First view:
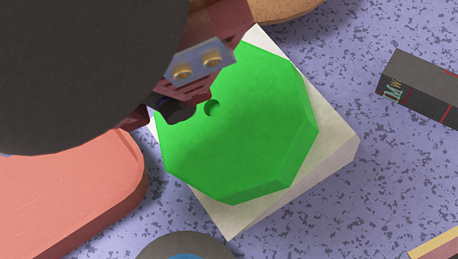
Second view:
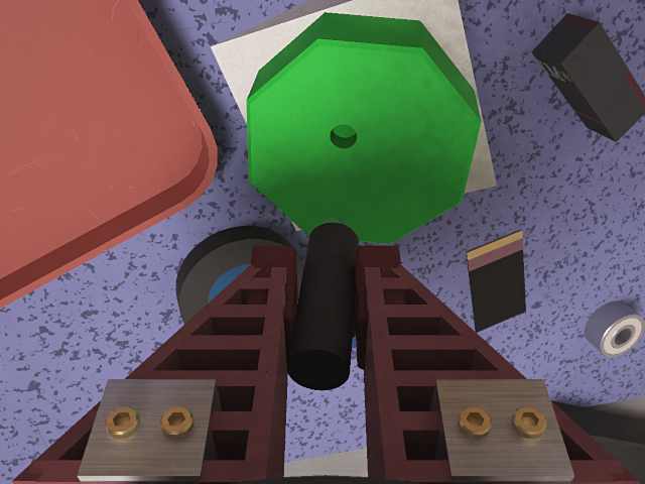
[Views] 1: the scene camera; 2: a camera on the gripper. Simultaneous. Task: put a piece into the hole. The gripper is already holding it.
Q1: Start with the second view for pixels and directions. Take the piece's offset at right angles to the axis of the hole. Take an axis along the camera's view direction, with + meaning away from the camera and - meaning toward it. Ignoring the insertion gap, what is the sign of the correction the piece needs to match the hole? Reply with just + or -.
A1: -
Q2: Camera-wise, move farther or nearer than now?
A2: Nearer
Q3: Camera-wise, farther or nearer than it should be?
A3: Farther
